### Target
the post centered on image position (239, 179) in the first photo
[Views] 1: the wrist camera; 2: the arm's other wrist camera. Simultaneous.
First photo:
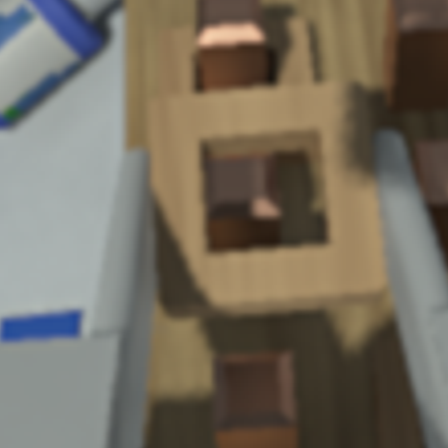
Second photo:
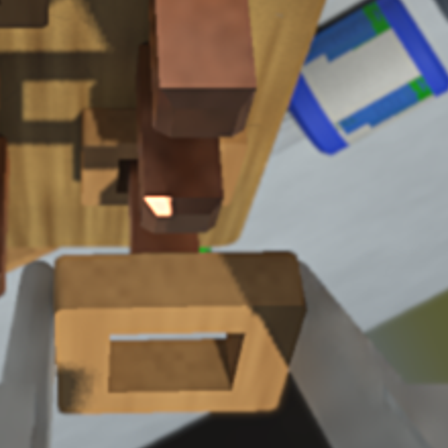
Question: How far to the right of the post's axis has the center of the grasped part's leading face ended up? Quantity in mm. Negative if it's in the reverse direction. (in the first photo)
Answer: 3.6
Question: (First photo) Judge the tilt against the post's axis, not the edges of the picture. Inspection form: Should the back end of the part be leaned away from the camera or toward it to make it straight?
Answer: The back end should be leaned 11° away from the camera.
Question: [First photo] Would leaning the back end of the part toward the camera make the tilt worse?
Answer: Yes
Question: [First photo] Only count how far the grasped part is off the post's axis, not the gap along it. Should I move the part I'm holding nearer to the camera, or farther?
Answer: I should move it farther.
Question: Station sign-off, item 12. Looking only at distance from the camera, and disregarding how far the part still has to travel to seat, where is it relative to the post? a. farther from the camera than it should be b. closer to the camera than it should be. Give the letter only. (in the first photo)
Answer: b
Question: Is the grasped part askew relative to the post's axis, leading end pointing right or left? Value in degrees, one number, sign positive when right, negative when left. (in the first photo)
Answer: 1
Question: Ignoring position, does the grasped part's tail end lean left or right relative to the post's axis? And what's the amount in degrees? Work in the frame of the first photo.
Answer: Left, 1°
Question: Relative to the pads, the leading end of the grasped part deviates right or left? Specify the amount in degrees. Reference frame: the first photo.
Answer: Right, 1°
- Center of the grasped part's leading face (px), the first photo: [266, 207]
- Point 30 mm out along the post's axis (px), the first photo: [227, 71]
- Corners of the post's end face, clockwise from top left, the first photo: [213, 159], [263, 156], [266, 199], [215, 202]
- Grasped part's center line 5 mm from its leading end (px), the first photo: [264, 196]
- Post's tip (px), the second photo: [181, 224]
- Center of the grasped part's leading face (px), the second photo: [169, 310]
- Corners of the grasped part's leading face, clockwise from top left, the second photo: [53, 253], [298, 249], [268, 359], [57, 363]
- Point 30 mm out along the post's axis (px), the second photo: [192, 425]
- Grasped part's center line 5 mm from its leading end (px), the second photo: [172, 345]
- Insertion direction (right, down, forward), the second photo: [0.00, -0.84, 0.55]
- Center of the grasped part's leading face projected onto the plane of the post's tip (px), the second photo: [163, 184]
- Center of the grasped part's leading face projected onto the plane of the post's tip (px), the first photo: [270, 264]
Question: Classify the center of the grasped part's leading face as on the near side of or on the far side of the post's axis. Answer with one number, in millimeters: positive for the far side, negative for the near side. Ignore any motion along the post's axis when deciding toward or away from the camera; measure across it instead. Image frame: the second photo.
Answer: -16.3
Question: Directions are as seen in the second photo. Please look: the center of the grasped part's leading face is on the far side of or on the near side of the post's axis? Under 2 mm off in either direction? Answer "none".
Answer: Near side
